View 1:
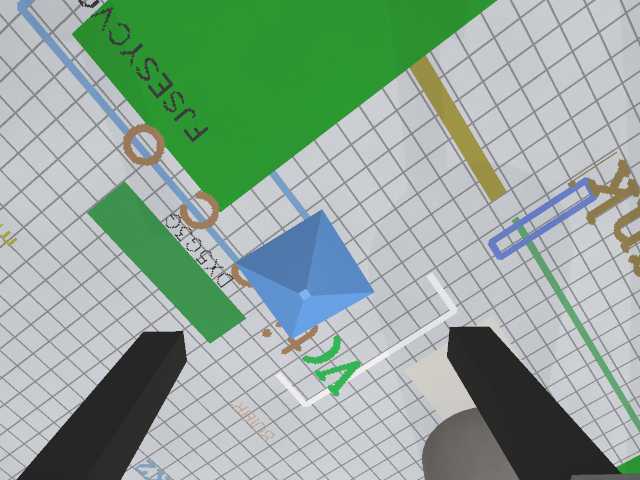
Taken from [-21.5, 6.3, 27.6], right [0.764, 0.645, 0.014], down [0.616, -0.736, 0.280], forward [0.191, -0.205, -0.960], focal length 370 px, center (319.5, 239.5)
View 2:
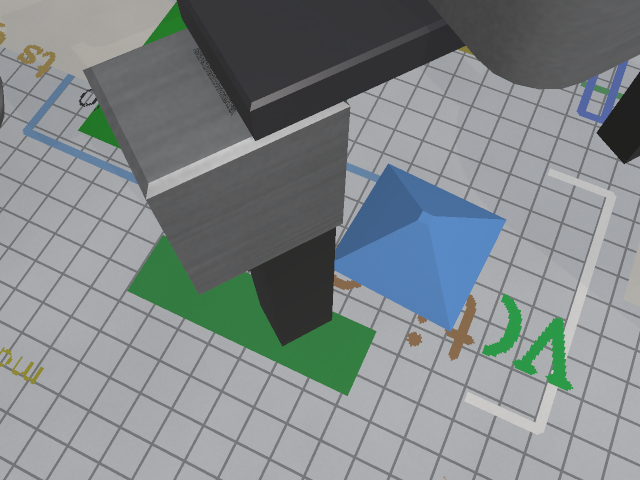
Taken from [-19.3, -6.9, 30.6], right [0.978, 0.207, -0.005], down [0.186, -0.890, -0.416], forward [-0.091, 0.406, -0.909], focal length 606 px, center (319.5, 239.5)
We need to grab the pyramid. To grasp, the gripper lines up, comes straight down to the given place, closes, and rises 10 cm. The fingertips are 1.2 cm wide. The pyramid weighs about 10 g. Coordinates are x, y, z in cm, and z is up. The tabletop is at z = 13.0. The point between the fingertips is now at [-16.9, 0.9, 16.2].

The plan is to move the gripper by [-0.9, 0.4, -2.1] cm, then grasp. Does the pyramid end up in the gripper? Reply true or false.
false

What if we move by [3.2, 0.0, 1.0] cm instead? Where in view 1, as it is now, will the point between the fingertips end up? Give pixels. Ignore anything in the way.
[389, 412]

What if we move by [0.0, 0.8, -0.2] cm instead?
[332, 323]
